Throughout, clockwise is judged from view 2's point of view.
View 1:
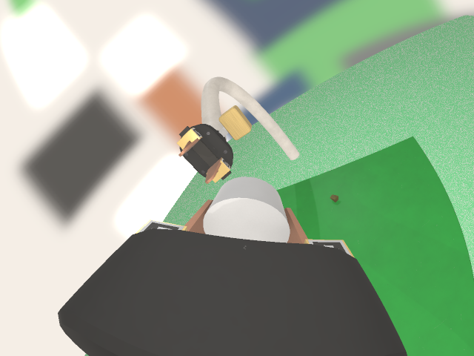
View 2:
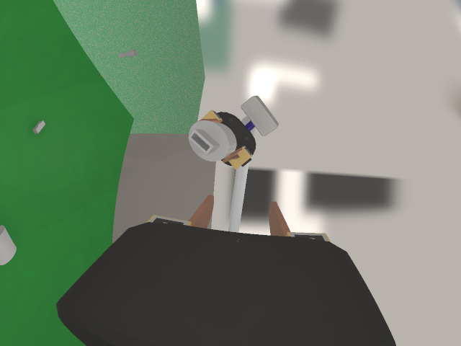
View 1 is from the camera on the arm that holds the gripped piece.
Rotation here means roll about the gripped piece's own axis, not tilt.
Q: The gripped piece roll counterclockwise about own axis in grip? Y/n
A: Yes
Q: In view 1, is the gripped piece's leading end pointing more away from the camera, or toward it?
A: Away
